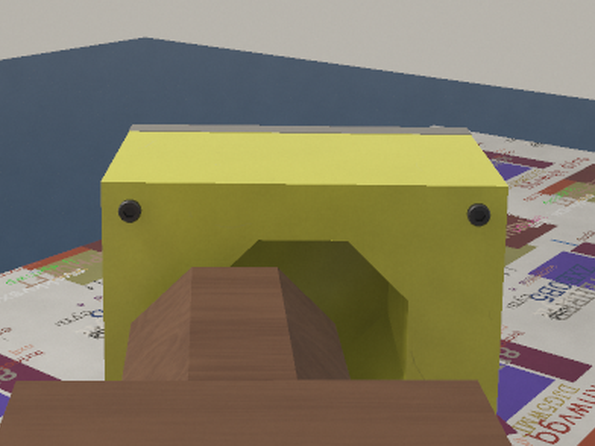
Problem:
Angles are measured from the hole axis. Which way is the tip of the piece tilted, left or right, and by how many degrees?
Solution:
Left, 4 degrees
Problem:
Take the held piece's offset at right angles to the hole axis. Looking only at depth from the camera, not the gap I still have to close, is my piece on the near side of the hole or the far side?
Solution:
It's on the far side.
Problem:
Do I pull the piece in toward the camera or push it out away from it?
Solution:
Pull it in toward the camera, 2 mm.
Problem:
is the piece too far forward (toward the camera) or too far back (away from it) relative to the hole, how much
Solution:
too far back, 2 mm
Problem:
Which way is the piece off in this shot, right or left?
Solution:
It's off to the left.
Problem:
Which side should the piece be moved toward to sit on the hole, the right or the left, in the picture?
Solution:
right
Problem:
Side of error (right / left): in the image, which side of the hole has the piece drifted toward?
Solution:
Left
